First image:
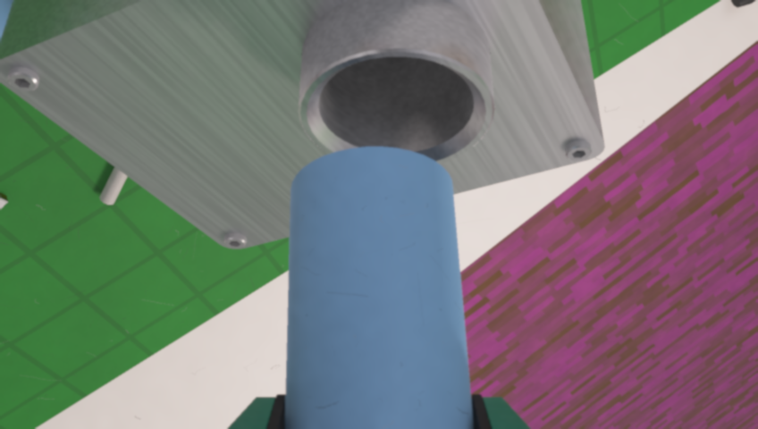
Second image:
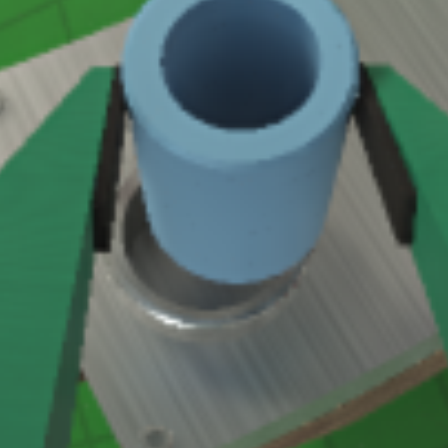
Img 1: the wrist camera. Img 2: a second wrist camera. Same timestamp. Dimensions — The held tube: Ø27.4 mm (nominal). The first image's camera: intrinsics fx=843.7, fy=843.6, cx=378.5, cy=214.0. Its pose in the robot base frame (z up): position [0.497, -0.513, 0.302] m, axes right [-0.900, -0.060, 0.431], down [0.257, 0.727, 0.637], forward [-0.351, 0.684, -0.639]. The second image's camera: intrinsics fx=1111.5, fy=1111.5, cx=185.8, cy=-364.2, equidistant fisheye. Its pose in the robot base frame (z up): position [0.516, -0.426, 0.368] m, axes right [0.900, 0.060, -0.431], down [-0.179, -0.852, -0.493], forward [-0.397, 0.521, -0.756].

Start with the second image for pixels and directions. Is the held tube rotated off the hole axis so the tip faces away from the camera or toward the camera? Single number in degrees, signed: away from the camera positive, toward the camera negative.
-1

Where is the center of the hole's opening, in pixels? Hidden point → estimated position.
(207, 227)

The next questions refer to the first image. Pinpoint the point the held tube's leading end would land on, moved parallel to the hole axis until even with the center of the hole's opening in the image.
(372, 116)

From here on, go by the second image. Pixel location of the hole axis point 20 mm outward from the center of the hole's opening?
(209, 190)

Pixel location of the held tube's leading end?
(237, 198)

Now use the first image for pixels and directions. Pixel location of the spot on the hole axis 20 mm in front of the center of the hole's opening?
(397, 212)

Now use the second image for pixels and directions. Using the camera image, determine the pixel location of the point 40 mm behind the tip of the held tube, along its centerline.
(240, 89)

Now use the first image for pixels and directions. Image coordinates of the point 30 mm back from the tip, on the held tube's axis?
(377, 361)

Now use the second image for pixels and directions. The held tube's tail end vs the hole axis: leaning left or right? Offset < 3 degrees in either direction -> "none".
none

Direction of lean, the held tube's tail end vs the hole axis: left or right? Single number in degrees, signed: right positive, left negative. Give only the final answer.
-2

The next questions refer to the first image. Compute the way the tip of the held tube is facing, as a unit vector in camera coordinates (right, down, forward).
[-0.03, -0.87, 0.49]

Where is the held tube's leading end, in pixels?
(371, 192)

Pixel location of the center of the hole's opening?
(396, 117)

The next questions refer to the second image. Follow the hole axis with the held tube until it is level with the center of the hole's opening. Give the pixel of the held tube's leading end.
(233, 227)

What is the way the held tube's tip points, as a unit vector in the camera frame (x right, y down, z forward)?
[0.03, 0.75, 0.66]

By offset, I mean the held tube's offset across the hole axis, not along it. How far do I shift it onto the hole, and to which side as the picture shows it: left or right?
4 mm to the left

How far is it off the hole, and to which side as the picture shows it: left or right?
4 mm to the right
